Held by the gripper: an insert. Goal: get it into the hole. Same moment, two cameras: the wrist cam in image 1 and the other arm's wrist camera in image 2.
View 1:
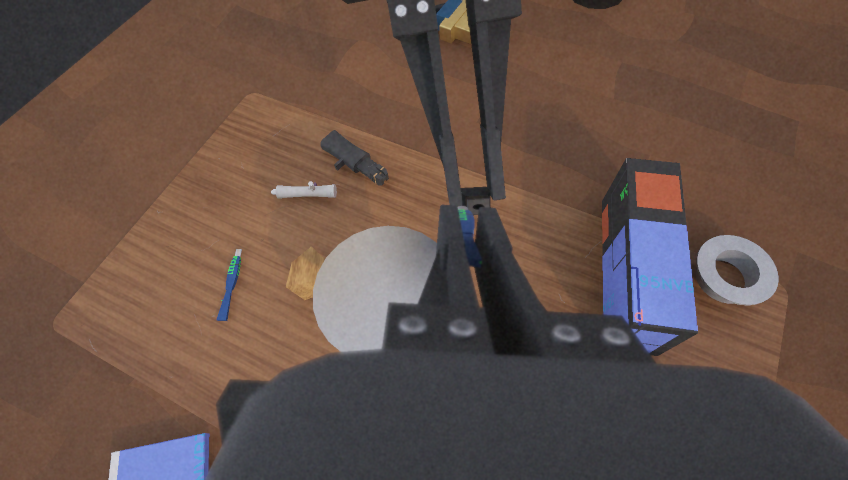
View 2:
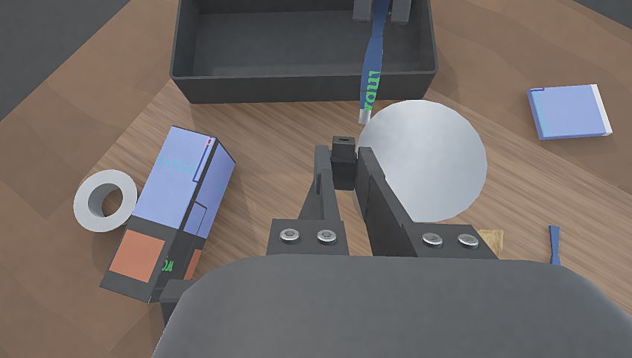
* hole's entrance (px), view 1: (478, 206)
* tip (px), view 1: (462, 208)
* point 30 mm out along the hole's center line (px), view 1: (487, 222)
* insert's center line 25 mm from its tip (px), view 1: (465, 227)
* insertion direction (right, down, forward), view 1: [0.01, -0.26, 0.96]
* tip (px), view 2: (363, 123)
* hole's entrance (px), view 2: (344, 139)
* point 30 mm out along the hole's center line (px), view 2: (350, 69)
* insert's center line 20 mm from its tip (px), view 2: (371, 74)
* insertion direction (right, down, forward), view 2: [-0.04, 0.85, 0.52]
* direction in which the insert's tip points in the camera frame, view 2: [-0.09, 0.89, 0.44]
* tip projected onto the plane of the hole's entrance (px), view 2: (361, 142)
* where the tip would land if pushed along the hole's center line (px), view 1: (461, 204)
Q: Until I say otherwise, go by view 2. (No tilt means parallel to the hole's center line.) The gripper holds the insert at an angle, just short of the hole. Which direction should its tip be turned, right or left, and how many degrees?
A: Right, 2 degrees
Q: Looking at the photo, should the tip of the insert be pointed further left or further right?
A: It should be pointed further right.
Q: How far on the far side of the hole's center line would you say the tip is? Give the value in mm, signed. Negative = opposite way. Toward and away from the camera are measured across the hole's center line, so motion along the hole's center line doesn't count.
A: -1.2
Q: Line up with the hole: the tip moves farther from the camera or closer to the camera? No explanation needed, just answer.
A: farther
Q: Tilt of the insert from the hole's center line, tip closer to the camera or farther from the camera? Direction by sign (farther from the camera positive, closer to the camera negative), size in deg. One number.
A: -5
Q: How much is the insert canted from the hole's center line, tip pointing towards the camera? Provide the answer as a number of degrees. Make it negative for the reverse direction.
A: 5
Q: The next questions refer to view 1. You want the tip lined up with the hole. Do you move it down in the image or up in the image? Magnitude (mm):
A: 1.2 mm down
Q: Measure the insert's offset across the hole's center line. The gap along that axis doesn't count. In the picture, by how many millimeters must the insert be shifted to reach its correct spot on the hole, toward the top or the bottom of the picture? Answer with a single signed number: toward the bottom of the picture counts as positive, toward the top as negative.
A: +1.2 mm
